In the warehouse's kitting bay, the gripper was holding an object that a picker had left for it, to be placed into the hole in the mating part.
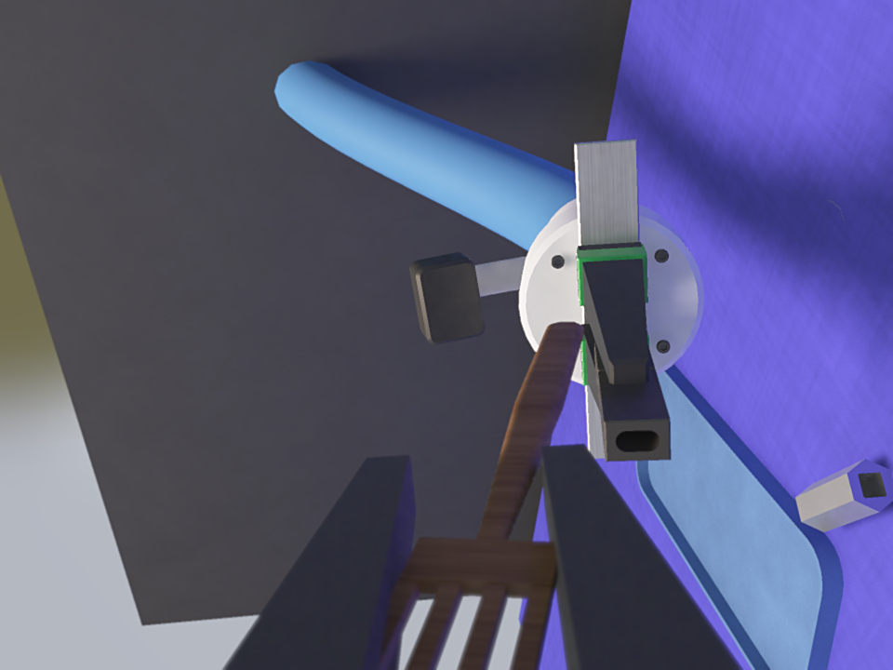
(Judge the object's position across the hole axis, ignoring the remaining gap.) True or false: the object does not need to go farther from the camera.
False
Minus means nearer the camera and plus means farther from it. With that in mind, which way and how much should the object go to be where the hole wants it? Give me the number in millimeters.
+30 mm
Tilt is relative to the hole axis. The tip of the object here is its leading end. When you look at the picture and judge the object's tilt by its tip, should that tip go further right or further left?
The tip should go further left.
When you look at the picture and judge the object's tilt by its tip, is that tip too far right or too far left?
The tip is too far right.
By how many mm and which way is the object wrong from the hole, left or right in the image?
13 mm left
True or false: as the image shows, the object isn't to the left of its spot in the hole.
False
